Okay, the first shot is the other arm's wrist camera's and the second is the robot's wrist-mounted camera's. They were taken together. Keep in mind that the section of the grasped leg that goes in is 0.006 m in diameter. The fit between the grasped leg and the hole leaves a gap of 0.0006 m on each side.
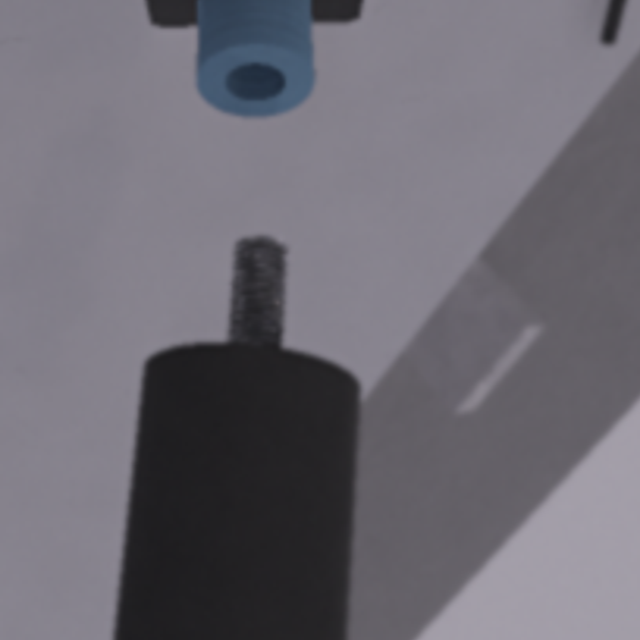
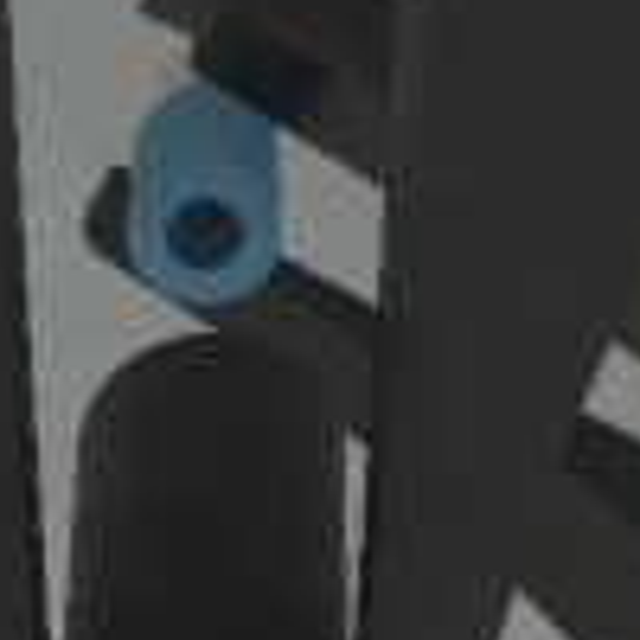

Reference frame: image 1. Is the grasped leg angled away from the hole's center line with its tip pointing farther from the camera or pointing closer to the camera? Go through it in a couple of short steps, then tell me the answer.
If it were straight, the grasped leg would be seen about 60° from end-on
It's seen about 65° from end-on
Its back end leans 65 - 60 = 5° farther from the camera, so its tip points closer to the camera
So: closer
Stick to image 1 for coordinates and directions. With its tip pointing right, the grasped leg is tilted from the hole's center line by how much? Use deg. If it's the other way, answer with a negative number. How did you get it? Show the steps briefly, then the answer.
Tip at (262, 246)
30 mm back along its center line: (236, 559)
If it were straight, that would be at (268, 554)
The difference has a component of 32.0 px left
At about 11.54 px/mm, that's 32.0 / 11.54 = 2.8 mm
Its back end leans asin(2.8 / 30) = 5° that way, so its tip points right
So: 5
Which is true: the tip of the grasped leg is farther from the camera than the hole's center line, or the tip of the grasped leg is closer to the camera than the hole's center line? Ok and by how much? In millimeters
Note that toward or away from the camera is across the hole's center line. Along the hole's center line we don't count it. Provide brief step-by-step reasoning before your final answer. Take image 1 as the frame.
Image 1: tip at (262, 246), hole at (255, 82)
Image 2: tip at (213, 379), hole at (205, 235)
Let g be the gap along the axis, d the offset away from image 1's camera, and s the offset to the right in image 1
s ≈ 0.5 mm
In image 1 it looks 16.9 mm out along the axis: 0.79 g + 0.62 d = 16.9
In image 2 it looks 11.6 mm out along the axis: 0.48 g - 0.48 d + 0.74 s = 11.6
Solving: g = 22.3 mm, d = -1.1 mm
So: 1.1 mm closer
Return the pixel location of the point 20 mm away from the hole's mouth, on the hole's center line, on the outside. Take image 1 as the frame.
(257, 231)
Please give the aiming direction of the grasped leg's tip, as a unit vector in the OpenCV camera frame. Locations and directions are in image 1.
[0.11, -0.83, 0.55]
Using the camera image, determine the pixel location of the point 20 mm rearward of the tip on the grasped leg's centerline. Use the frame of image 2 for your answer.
(209, 493)
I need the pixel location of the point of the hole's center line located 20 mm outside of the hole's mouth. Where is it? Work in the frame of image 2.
(205, 353)
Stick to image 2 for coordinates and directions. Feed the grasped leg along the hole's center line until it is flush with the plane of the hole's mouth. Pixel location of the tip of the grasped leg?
(212, 245)
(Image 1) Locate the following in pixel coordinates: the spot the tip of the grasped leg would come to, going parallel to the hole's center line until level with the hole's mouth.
(259, 76)
